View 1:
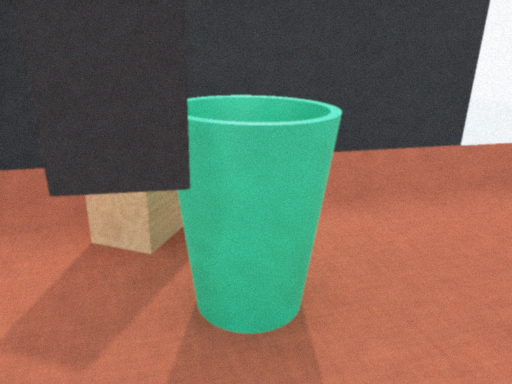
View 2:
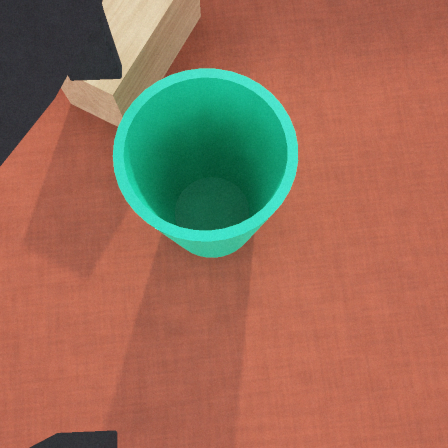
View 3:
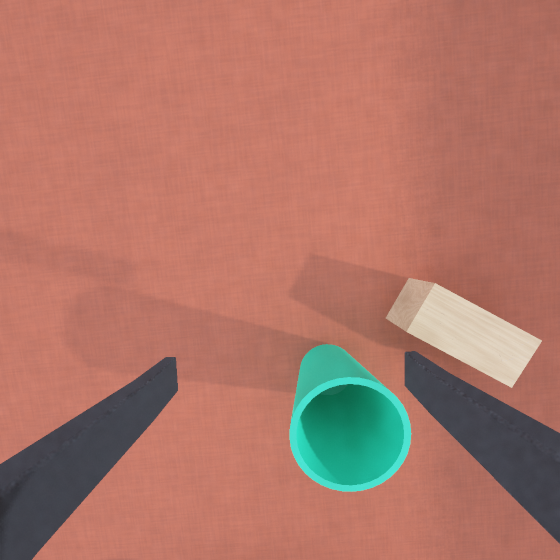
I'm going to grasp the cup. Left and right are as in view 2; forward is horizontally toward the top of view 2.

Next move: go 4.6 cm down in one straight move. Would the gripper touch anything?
No
